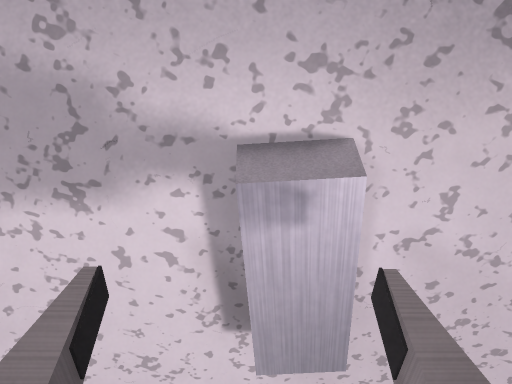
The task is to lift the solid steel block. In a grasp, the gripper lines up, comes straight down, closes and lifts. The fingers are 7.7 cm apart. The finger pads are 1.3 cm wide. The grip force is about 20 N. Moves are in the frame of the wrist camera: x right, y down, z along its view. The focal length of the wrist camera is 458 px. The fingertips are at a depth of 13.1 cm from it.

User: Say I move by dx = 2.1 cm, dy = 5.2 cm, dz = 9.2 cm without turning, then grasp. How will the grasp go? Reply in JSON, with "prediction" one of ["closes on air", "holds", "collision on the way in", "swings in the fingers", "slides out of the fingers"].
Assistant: {"prediction": "swings in the fingers"}
